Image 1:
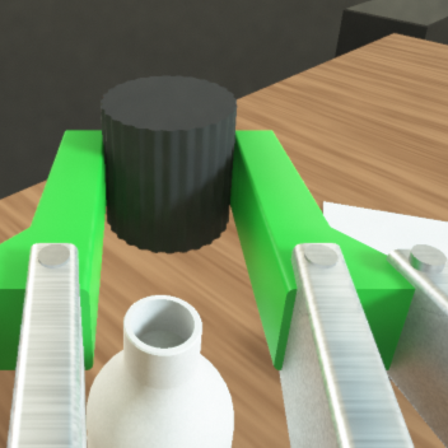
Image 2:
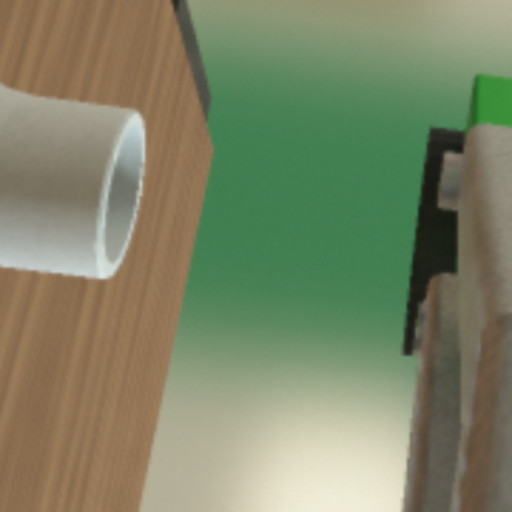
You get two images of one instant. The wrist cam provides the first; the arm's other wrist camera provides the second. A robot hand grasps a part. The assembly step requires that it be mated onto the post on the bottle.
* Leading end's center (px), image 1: [167, 214]
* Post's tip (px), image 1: [162, 322]
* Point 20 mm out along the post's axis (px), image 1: [164, 262]
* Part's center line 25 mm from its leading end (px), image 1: [168, 115]
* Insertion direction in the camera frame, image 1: [0.00, 0.89, 0.46]
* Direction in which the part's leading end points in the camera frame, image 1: [0.02, 0.89, 0.46]
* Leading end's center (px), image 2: [416, 239]
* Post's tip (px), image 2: [124, 193]
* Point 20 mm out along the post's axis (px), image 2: [290, 215]
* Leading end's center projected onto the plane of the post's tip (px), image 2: [120, 201]
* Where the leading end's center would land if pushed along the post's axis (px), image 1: [163, 326]

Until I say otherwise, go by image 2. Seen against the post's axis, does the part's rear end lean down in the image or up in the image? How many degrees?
Up, 1°

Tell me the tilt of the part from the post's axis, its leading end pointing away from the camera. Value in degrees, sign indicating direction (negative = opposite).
1

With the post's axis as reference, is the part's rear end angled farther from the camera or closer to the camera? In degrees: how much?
Closer, 1°

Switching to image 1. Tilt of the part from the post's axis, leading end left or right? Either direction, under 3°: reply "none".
none
